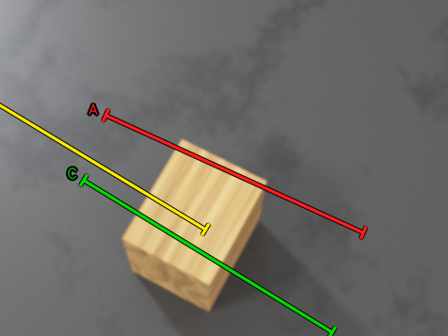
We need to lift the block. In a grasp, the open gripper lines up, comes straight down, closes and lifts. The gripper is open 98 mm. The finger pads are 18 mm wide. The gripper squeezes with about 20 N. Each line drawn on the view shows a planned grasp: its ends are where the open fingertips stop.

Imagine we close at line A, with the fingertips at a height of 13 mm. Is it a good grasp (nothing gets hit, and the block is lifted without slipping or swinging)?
Yes.
